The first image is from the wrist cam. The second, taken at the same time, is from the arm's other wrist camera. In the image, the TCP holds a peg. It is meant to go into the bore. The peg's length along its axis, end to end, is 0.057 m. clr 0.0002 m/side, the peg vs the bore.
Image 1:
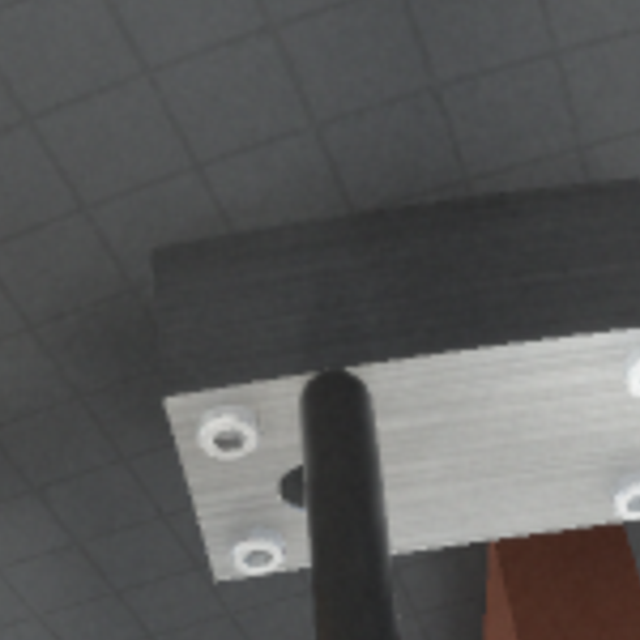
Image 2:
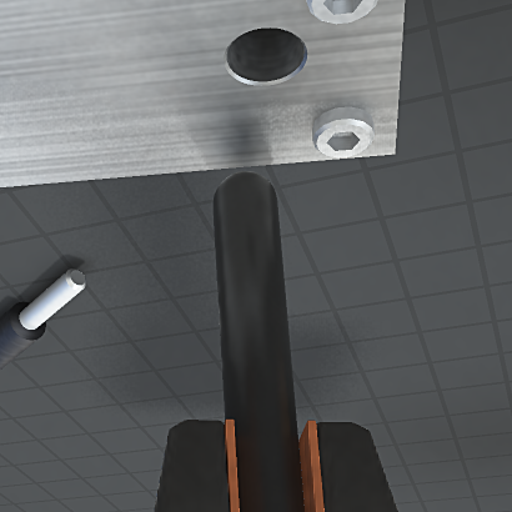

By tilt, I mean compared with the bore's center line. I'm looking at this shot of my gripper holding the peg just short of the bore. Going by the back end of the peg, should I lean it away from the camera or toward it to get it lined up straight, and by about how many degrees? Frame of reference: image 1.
Toward the camera, 3°

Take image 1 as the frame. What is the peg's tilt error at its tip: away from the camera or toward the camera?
The tip is off by 3° toward the camera.

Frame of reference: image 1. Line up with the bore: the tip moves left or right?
left

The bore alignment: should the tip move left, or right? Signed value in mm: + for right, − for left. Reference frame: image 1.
-3.8

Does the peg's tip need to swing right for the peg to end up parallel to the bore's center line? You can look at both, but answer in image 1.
no

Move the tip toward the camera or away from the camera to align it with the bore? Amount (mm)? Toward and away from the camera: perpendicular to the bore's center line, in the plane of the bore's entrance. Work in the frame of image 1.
away, 17.2 mm

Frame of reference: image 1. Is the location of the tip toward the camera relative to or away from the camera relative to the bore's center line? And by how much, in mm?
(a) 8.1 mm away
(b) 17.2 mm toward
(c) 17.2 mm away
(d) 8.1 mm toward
b
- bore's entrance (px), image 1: (314, 487)
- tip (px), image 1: (332, 378)
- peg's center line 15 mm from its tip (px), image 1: (345, 506)
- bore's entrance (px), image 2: (265, 57)
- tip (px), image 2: (243, 179)
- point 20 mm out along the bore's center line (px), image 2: (266, 233)
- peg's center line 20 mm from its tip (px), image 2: (254, 332)
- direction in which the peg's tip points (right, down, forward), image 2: [0.01, -0.90, 0.43]
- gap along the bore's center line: 1.4 mm
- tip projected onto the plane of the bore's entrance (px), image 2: (243, 168)
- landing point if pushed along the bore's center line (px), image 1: (330, 368)

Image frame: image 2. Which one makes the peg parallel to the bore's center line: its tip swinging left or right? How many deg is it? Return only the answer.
right, 3°

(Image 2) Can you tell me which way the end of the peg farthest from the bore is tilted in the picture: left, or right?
Right

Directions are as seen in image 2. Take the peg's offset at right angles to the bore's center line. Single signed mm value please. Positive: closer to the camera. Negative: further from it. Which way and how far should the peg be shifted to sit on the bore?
17.5

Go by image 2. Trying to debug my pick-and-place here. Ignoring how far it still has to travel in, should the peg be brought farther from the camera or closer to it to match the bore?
Closer
